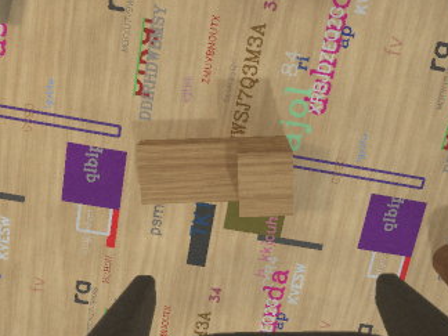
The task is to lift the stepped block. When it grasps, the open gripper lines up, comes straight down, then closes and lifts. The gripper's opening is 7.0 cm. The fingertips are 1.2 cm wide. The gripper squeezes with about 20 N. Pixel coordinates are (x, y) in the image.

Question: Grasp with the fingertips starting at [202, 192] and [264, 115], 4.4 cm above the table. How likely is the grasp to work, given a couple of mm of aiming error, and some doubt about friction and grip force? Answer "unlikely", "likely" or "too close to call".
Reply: unlikely
